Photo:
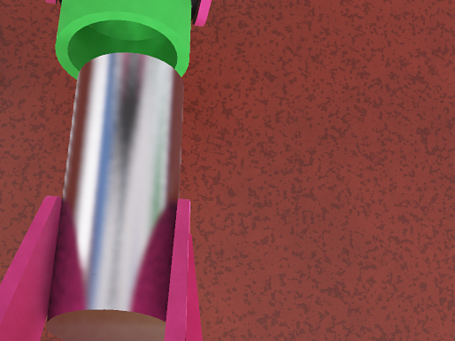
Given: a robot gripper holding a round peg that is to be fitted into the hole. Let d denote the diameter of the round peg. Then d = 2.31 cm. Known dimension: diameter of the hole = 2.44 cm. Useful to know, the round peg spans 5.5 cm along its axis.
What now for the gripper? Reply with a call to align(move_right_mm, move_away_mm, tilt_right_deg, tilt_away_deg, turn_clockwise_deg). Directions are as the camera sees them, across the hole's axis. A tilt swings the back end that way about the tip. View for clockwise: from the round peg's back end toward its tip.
align(-2.3, 0.5, 0, 0, 0)
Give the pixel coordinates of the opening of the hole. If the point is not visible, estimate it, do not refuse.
(122,56)
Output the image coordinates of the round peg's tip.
(130,85)
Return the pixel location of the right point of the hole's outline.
(177,61)
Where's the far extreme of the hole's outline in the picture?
(120,87)
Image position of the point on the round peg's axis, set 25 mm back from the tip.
(122,186)
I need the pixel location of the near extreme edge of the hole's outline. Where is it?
(125,20)
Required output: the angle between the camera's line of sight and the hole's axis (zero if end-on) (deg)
52
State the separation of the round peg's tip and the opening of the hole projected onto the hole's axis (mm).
8
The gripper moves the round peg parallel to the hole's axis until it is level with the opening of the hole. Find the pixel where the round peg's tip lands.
(133,55)
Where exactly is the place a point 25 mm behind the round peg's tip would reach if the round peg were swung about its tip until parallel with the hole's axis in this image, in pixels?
(122,186)
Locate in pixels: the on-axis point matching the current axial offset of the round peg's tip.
(120,85)
